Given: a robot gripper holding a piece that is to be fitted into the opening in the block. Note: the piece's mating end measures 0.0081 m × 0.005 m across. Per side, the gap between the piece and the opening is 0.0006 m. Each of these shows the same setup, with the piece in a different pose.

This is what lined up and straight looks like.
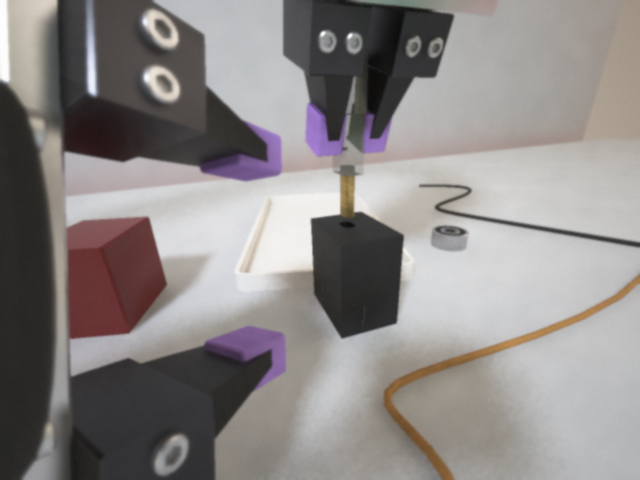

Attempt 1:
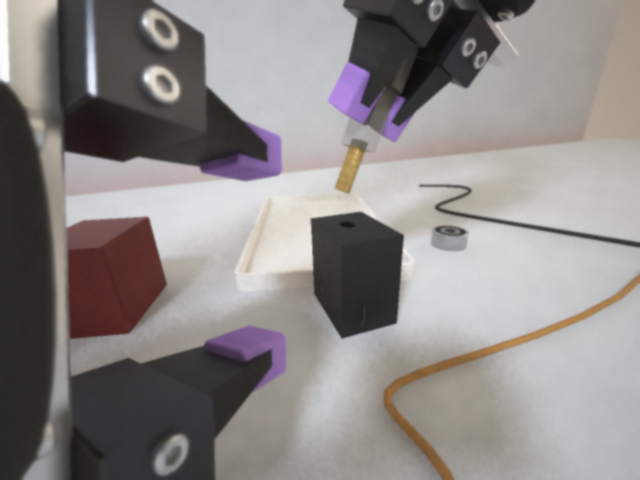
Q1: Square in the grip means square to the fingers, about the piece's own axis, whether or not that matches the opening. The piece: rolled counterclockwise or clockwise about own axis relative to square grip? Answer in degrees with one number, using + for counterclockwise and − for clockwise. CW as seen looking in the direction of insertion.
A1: 0

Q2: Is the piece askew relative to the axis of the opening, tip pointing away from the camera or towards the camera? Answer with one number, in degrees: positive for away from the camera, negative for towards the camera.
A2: -12

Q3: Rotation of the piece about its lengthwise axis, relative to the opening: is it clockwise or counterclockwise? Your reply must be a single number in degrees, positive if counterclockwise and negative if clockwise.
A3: 11

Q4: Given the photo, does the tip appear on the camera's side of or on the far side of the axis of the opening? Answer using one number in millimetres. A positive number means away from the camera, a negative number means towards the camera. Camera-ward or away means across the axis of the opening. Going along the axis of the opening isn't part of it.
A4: -2.5
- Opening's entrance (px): [347, 224]
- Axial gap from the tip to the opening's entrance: 15.8 mm

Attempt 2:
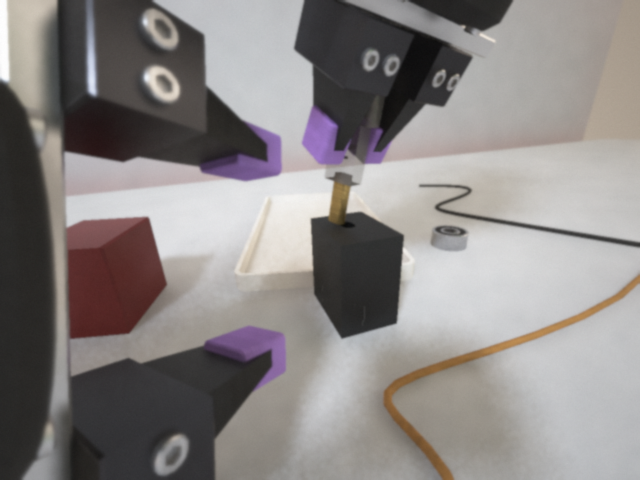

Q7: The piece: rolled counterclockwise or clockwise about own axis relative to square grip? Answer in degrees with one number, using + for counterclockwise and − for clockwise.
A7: 14

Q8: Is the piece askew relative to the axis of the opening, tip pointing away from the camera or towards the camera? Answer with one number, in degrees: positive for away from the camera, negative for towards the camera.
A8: 3

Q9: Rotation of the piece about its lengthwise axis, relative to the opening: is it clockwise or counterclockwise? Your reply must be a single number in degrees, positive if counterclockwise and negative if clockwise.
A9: 29

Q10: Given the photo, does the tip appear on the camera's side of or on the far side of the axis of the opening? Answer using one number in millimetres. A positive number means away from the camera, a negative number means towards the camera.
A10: 0.1
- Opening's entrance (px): [347, 224]
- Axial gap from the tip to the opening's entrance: 1.6 mm

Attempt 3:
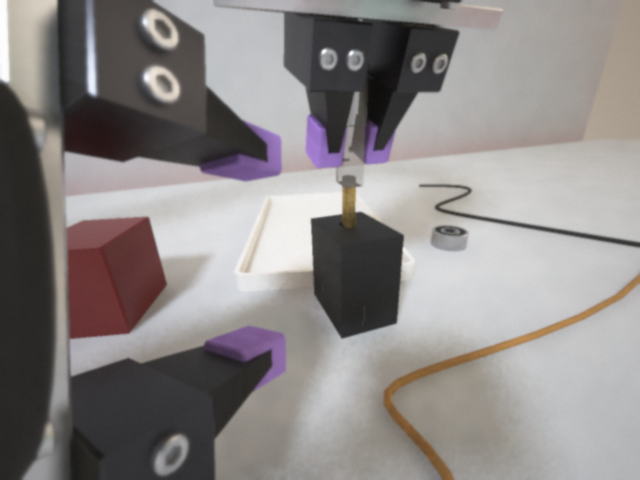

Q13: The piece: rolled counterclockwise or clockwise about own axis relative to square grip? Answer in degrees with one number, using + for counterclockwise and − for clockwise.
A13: -8

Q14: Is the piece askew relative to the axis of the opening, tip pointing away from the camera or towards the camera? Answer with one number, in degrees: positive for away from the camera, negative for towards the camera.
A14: 0

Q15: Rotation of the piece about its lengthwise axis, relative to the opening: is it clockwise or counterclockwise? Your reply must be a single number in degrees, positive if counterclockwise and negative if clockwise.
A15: -8

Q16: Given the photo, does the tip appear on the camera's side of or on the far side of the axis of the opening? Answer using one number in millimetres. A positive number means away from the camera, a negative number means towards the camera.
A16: -1.2
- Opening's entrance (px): [347, 224]
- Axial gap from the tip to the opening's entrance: 0.2 mm

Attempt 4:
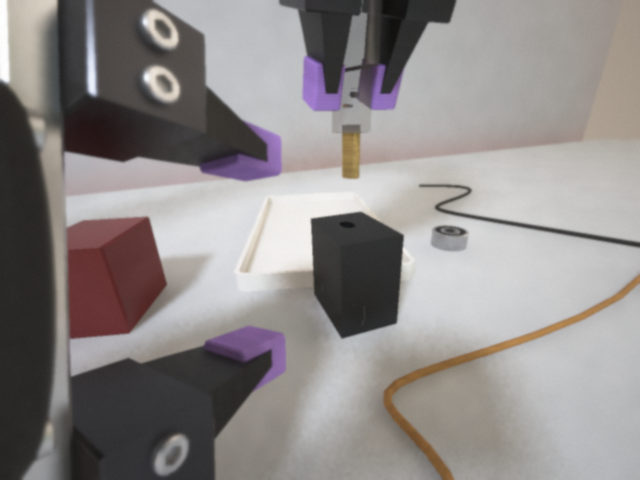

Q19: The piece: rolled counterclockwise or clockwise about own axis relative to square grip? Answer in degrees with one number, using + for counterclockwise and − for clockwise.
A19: 28

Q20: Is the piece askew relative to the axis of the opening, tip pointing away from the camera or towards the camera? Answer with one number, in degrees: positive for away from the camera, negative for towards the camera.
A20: 0

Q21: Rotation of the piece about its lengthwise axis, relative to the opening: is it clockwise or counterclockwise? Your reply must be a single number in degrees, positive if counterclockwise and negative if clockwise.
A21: 28

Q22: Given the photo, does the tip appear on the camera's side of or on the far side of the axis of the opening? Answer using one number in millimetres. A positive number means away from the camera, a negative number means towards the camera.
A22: 3.6
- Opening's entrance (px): [347, 224]
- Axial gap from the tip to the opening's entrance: 20.4 mm

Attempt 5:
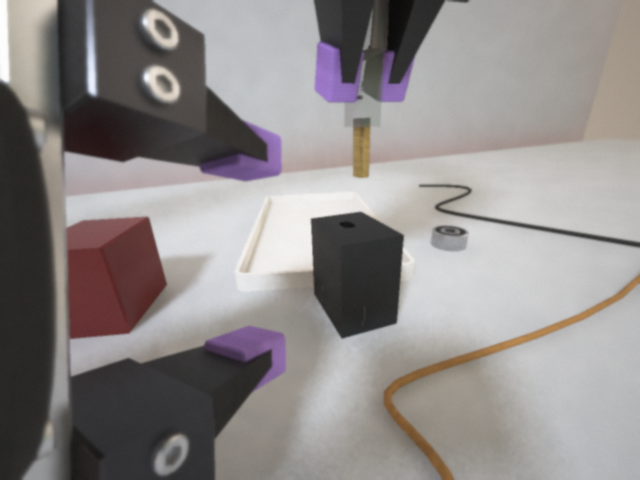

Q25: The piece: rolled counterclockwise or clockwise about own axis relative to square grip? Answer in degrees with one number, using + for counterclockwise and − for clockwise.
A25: 0

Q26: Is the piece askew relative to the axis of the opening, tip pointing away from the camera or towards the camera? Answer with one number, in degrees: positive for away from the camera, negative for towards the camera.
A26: 0

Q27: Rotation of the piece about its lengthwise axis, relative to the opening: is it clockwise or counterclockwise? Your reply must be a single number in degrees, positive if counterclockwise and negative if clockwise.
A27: 0

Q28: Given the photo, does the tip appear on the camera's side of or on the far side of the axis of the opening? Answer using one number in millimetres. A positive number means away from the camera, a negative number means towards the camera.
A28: -6.4
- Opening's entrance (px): [347, 224]
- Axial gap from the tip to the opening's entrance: 22.5 mm
